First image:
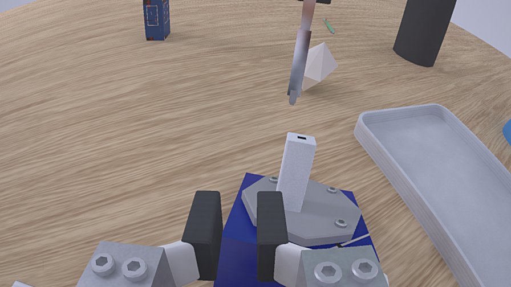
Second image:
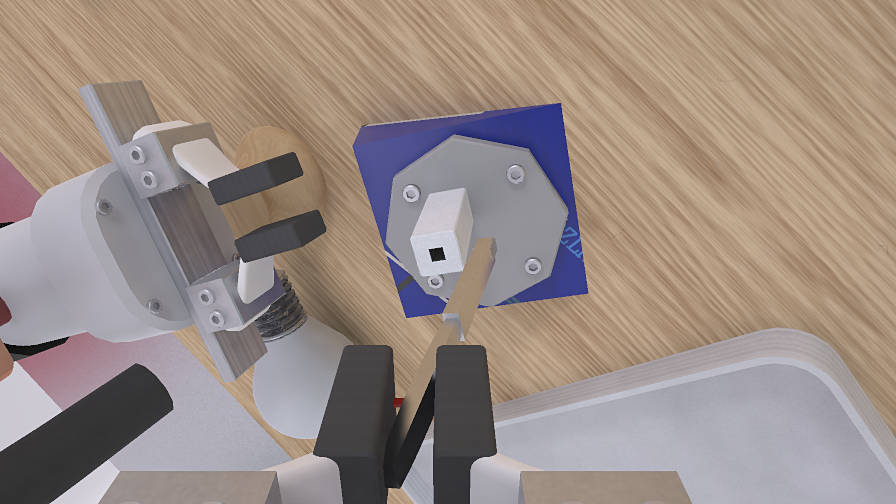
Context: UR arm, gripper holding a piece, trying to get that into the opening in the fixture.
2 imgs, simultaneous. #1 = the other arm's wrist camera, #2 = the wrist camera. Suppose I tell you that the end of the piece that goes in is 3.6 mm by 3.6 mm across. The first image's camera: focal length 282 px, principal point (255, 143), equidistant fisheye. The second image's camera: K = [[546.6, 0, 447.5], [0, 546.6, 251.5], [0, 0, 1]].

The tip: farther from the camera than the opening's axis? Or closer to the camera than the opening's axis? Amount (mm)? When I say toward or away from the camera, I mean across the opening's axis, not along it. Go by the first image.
farther, 16.9 mm

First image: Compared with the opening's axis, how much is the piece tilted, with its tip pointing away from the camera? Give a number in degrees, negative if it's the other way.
8.3

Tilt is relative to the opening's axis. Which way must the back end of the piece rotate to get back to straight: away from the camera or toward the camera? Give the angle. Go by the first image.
Away from the camera, 8.3°

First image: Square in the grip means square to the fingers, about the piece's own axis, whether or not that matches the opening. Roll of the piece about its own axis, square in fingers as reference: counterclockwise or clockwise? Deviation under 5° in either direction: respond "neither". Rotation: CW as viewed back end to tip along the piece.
counterclockwise

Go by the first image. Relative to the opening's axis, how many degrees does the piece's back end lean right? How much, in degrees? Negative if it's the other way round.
0.3

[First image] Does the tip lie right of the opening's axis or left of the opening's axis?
left

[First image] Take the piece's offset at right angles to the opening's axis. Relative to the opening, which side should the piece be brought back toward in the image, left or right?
Right
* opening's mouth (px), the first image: (301, 137)
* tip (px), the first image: (291, 104)
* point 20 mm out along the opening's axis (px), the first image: (310, 94)
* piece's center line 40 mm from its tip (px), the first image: (305, 25)
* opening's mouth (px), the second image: (437, 254)
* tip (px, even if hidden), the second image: (490, 241)
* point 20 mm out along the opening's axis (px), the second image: (426, 290)
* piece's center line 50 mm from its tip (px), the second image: (435, 368)
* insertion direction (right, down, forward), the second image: [0.12, -0.45, 0.89]
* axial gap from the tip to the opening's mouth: 11.4 mm
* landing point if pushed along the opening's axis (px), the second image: (492, 222)
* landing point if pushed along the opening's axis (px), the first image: (287, 126)

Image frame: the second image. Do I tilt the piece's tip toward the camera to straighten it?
No.
